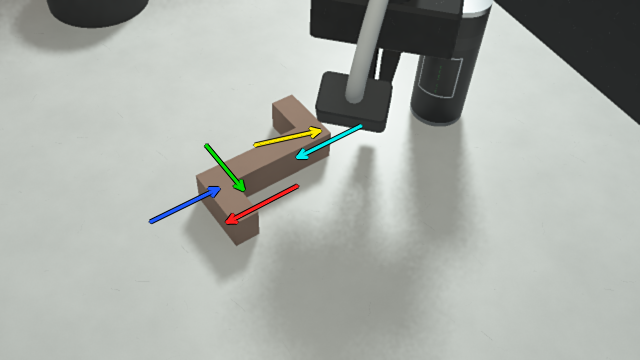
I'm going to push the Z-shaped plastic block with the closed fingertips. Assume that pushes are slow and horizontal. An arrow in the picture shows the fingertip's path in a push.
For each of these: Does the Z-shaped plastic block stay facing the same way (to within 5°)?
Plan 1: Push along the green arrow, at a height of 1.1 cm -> No
